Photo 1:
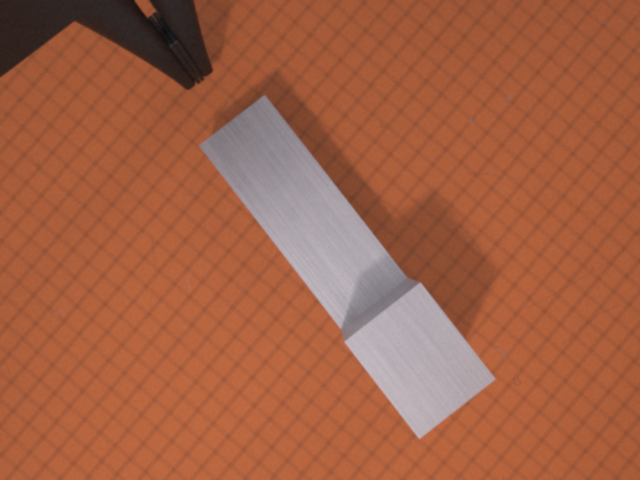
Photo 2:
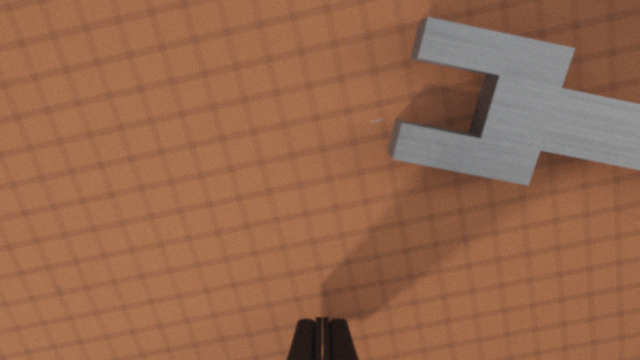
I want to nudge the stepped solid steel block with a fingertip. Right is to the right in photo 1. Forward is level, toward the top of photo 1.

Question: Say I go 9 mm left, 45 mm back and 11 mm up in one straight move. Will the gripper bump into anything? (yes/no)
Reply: no
